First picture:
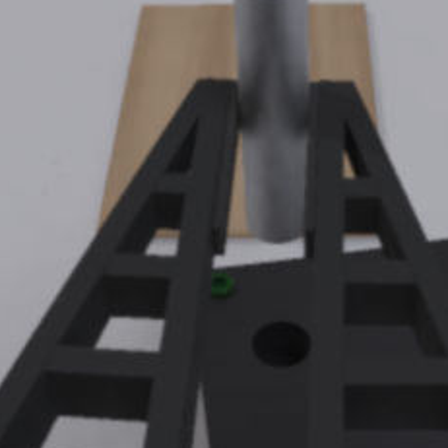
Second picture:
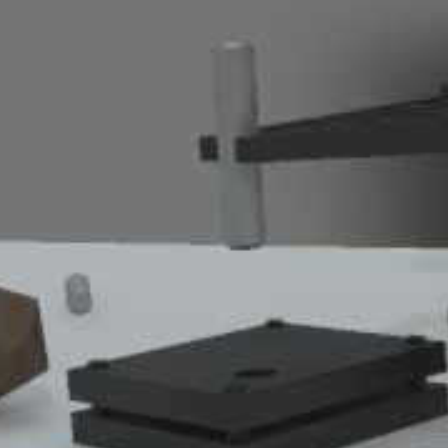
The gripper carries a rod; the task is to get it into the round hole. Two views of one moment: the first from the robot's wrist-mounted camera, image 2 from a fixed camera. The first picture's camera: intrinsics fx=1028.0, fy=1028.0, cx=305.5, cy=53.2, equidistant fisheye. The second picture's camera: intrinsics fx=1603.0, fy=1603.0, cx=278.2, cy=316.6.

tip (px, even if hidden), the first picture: (277, 226)
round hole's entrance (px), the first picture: (281, 344)
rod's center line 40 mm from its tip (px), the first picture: (271, 9)
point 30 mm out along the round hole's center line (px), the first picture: (277, 224)
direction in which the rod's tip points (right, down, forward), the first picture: [0.00, 0.80, 0.60]
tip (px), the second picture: (245, 248)
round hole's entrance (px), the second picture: (255, 373)
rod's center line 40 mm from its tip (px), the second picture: (233, 71)
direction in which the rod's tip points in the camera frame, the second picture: [0.06, 0.98, 0.17]
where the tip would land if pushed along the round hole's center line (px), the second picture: (254, 373)
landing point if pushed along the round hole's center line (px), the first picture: (281, 342)
